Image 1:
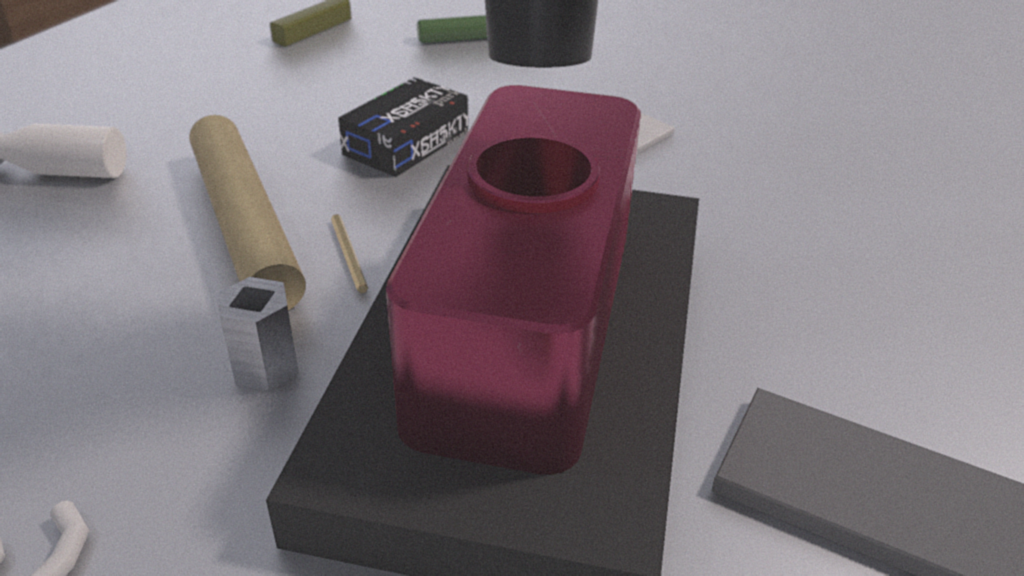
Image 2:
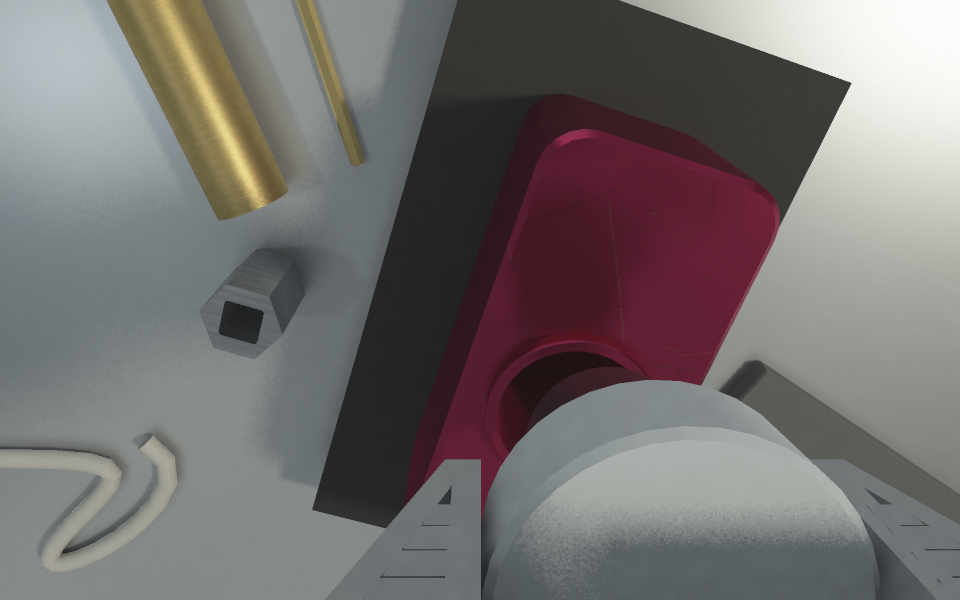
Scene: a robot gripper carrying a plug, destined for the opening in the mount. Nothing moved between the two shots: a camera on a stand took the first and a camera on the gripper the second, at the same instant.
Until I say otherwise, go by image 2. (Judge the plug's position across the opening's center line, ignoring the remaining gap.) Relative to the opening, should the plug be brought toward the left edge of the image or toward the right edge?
It should be brought toward the left edge.
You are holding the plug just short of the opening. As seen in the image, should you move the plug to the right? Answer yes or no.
No
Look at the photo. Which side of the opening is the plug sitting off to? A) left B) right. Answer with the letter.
B
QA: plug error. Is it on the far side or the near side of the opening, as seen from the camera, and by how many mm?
Near side, 10.3 mm
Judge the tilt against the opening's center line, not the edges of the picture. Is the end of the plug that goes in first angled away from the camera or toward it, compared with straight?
away
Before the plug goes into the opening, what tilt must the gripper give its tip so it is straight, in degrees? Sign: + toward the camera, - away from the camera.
+11°
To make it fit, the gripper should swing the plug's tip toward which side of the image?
Right
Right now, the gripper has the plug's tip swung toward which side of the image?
Left
